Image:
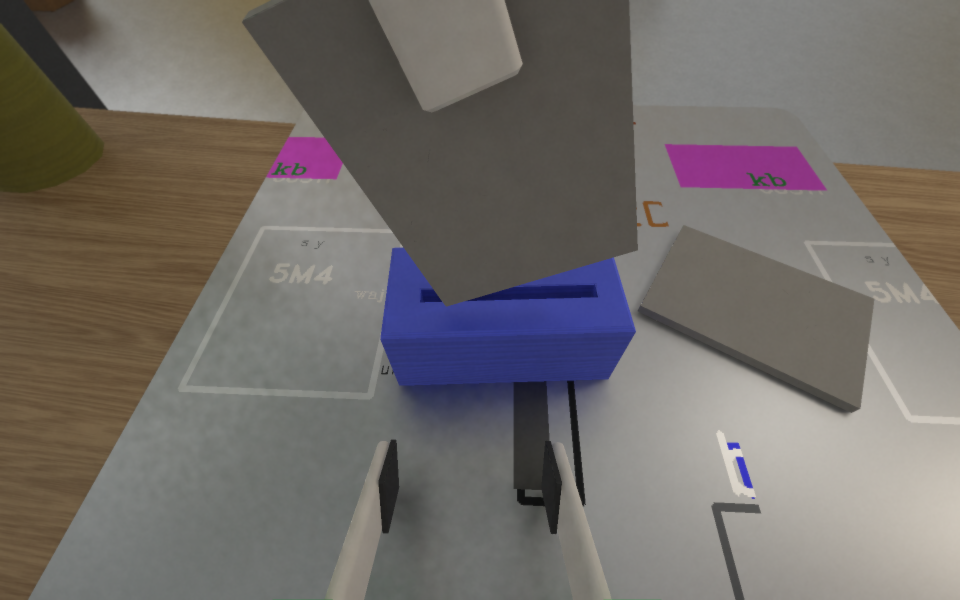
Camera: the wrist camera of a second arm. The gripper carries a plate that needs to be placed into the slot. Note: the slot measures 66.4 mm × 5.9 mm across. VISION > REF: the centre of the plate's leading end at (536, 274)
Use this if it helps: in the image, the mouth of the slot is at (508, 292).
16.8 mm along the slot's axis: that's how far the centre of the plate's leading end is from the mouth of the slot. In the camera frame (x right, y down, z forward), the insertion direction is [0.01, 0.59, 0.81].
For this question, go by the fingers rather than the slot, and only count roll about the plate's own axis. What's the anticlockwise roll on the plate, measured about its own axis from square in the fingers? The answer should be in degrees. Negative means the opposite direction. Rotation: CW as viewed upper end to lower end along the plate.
-0.3
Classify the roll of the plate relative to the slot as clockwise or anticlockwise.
anticlockwise
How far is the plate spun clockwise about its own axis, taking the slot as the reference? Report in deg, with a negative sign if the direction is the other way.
-4.5
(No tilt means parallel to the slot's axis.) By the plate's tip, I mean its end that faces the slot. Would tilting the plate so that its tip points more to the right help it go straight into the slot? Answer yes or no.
no
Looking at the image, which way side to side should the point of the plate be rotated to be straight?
Left
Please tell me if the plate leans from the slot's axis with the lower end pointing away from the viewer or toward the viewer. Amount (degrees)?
3.1° away
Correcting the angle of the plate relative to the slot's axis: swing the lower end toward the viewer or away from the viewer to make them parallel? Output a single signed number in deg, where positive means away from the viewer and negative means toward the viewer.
-3.1
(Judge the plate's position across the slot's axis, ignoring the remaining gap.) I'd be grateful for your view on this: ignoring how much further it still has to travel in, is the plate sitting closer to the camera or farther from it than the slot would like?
closer
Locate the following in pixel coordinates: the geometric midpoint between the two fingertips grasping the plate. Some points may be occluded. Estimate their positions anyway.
(470, 77)
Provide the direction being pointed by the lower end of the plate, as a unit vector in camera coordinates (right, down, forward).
[0.32, 0.55, 0.77]
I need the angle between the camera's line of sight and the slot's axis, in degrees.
37.1
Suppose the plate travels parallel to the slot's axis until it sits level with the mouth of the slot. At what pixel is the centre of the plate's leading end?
(531, 303)
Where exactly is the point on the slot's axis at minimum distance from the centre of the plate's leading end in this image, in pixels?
(511, 263)
